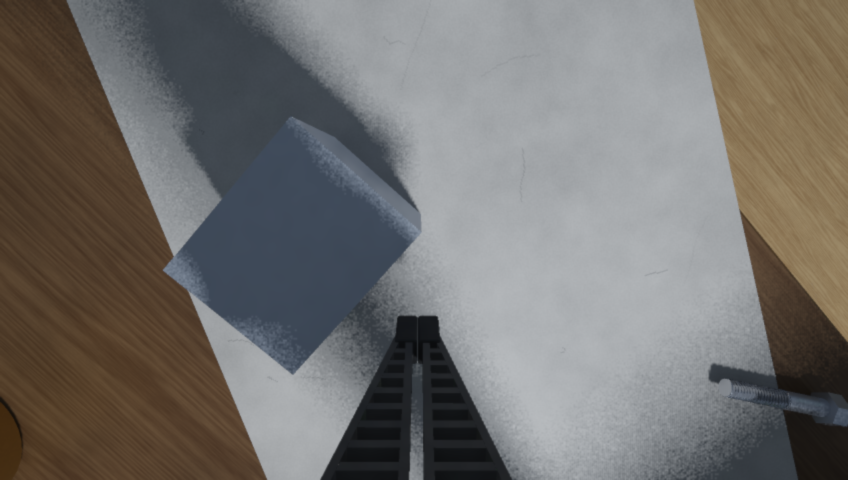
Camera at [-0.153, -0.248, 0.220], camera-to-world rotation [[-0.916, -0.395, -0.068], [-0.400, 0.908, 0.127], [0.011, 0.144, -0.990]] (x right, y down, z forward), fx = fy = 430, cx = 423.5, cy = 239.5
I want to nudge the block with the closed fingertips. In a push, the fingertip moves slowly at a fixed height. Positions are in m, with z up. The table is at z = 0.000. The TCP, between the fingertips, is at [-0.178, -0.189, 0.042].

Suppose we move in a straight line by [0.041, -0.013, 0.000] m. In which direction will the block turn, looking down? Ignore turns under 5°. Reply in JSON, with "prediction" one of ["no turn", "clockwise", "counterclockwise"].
{"prediction": "no turn"}

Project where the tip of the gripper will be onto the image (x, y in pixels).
[340, 261]

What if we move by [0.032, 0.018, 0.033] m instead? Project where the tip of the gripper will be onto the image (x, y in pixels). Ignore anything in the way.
[315, 369]

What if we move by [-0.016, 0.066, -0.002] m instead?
[393, 465]

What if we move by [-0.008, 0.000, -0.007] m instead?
[434, 328]
